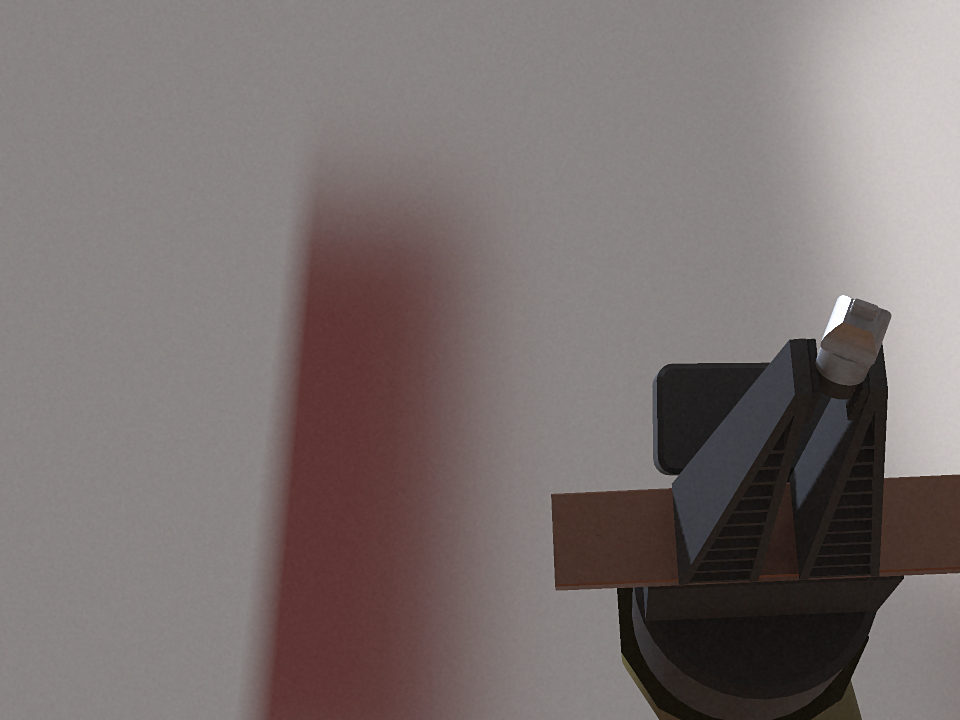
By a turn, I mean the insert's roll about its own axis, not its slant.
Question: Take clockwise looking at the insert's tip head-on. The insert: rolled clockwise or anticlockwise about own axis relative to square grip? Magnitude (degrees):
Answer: Clockwise, 25°

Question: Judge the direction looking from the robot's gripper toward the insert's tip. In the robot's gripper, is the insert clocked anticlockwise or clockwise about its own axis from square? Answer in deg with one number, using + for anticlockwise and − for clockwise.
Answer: 25

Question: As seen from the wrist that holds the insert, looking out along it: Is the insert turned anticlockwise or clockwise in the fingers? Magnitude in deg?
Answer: Anticlockwise, 25°

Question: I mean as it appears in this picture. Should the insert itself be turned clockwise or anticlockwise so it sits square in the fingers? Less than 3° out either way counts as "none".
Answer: Anticlockwise
